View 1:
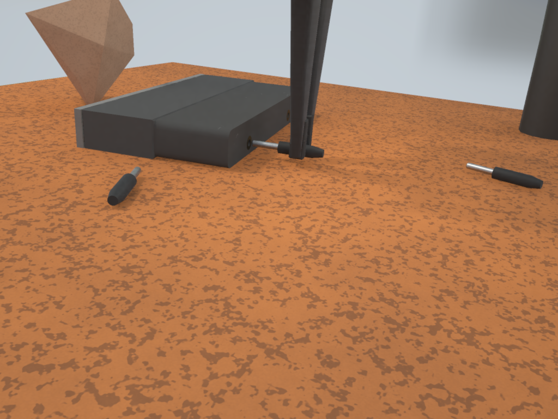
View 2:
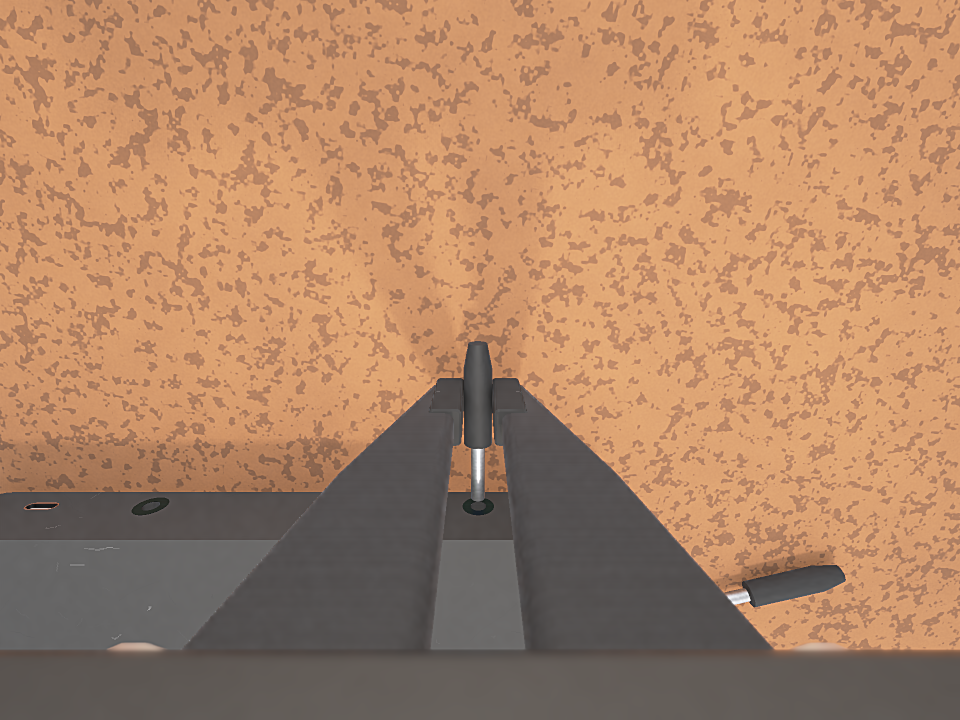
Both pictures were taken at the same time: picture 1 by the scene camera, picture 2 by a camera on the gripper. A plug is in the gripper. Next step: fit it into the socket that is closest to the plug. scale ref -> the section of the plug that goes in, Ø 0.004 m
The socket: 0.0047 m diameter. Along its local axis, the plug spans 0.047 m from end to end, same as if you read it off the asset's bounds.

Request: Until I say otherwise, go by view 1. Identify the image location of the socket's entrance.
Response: [249, 142]

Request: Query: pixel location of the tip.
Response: [252, 143]

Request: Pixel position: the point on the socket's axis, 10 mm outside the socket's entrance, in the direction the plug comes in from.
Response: [263, 144]

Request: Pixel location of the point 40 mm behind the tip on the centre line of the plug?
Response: [312, 152]

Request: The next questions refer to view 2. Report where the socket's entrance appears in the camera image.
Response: [478, 506]

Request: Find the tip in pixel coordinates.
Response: [477, 499]

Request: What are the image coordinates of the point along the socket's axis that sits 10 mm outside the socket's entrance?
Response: [478, 475]

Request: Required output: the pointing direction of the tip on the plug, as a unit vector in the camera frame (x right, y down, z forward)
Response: [0.00, 0.96, 0.27]

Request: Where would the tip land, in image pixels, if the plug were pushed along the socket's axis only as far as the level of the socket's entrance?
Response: [477, 506]

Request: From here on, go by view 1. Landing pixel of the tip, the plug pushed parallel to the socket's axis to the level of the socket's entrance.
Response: [249, 142]
